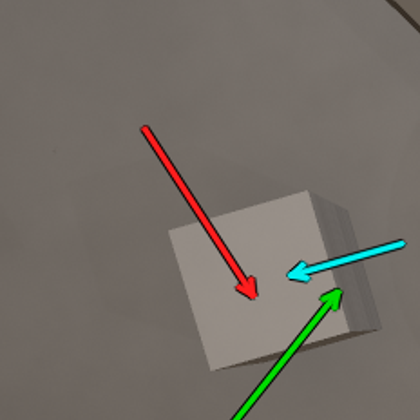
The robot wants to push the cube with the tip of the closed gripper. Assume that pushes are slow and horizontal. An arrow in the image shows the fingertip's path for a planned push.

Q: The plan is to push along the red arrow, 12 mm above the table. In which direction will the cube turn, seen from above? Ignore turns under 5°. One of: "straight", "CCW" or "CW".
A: CCW

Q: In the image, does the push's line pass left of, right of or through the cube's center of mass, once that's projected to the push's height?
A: Left of it

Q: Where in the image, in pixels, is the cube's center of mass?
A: [284, 284]

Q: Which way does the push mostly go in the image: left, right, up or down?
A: down

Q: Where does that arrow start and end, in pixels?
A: From [144, 128] to [252, 295]
